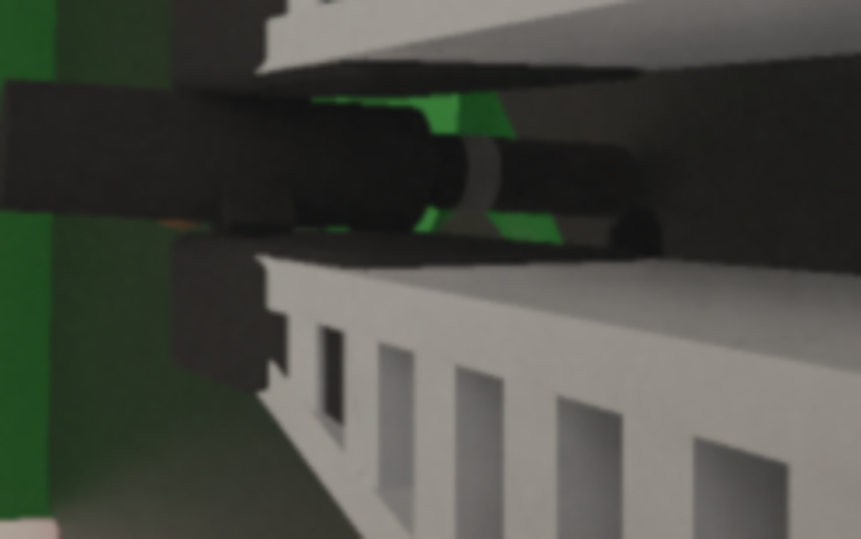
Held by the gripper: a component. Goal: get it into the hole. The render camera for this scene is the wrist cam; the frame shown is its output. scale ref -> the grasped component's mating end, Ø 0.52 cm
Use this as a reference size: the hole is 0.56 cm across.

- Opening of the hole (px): [634, 244]
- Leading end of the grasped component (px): [617, 181]
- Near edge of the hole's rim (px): [660, 245]
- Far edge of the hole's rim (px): [609, 243]
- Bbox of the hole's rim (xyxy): [609, 203, 660, 285]
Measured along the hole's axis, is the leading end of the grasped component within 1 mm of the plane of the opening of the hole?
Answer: Yes
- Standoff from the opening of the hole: 1 mm
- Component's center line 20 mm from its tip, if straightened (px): [343, 181]
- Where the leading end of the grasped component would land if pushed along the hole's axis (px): [628, 181]
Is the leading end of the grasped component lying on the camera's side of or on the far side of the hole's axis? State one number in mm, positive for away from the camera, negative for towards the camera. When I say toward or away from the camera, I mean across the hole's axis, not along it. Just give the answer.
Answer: 0
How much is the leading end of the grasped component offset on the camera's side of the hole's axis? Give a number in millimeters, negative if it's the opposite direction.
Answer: 0
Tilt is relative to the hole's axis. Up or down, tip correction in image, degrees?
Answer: Up 3°
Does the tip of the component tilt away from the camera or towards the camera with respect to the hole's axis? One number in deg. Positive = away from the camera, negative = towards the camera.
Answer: -1
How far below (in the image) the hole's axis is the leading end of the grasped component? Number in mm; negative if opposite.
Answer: -4
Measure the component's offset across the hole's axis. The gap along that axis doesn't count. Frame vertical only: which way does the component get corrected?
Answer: Toward the bottom
